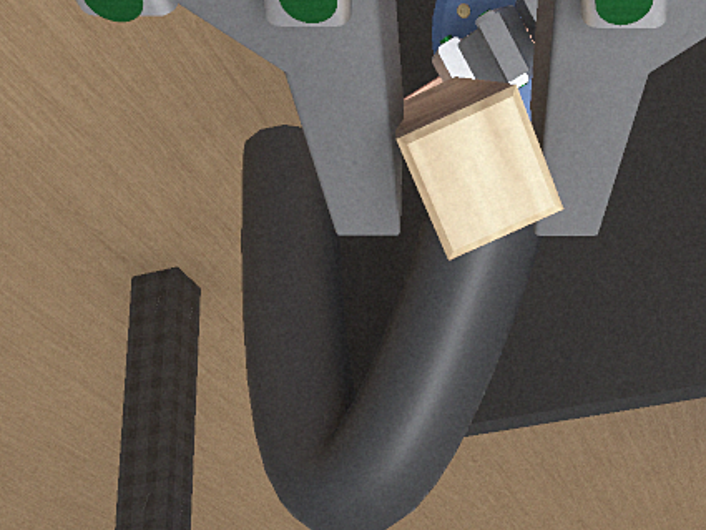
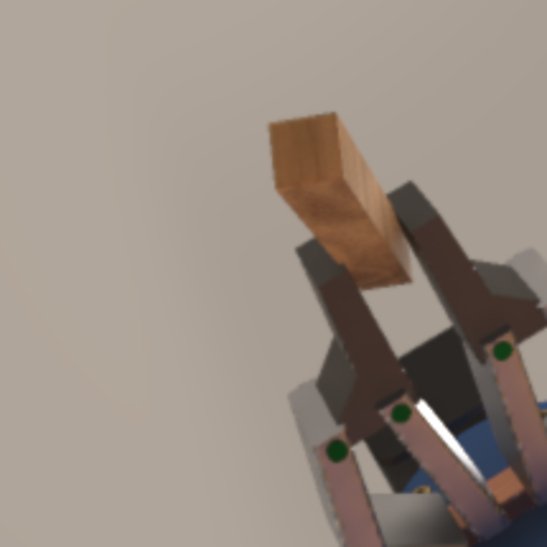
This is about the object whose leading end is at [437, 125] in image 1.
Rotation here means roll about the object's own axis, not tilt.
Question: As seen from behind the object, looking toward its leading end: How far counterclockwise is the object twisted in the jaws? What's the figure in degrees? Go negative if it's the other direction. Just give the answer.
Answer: 23.2

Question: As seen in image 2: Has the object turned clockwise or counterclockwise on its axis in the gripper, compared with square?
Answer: Clockwise

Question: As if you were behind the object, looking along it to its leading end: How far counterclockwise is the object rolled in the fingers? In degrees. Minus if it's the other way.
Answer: 23.2

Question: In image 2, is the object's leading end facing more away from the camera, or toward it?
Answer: Toward

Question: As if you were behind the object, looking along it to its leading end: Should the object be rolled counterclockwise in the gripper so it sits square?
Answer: No
